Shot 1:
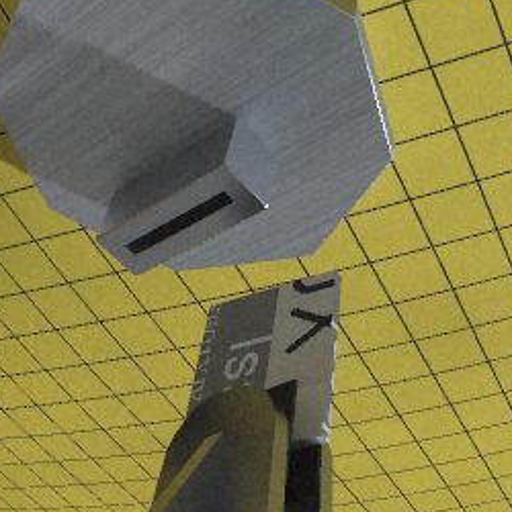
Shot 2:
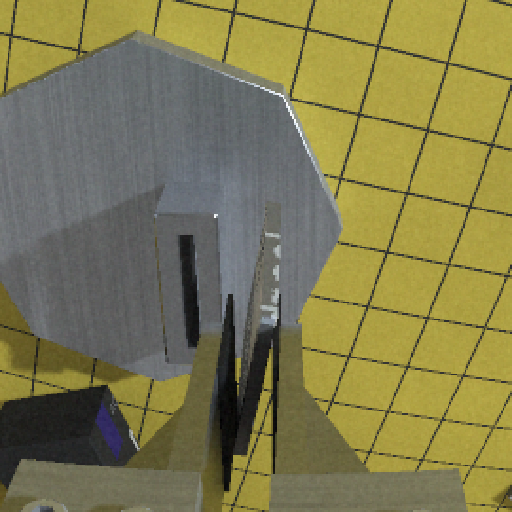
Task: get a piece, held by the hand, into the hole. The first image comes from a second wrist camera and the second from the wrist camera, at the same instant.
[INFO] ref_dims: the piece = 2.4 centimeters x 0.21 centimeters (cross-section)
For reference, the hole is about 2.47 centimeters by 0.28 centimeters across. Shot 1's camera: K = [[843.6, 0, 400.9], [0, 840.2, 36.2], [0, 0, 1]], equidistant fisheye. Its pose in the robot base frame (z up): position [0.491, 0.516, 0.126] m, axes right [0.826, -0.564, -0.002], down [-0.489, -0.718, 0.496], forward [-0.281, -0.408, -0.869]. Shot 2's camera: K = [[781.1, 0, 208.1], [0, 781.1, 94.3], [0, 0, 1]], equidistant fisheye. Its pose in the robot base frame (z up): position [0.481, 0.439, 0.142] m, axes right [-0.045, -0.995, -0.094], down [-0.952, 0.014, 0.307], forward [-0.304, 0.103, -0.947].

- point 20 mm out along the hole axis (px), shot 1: (151, 310)
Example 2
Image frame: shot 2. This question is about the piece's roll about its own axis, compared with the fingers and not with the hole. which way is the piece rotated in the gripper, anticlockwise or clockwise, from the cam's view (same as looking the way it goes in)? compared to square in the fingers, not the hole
clockwise
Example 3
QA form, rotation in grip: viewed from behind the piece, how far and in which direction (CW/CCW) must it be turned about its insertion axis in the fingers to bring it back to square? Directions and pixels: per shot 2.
10° CCW
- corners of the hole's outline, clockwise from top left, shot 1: (124, 246), (223, 192), (234, 202), (135, 256)
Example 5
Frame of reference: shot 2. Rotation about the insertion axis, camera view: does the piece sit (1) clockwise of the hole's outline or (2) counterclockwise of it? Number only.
1
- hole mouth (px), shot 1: (177, 225)
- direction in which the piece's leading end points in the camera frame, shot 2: [0.09, -0.31, 0.95]
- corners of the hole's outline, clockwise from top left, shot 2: (178, 236), (194, 236), (201, 348), (186, 348)
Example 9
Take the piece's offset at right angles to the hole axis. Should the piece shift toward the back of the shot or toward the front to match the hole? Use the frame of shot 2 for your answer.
Toward the back
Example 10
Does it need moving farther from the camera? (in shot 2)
Yes.
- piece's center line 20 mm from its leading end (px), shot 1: (259, 387)
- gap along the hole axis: 10.8 mm
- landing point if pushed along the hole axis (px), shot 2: (264, 235)
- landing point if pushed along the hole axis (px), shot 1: (281, 246)
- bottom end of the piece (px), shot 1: (274, 291)
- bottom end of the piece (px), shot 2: (262, 266)
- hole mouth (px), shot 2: (190, 295)
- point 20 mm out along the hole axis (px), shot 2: (176, 360)
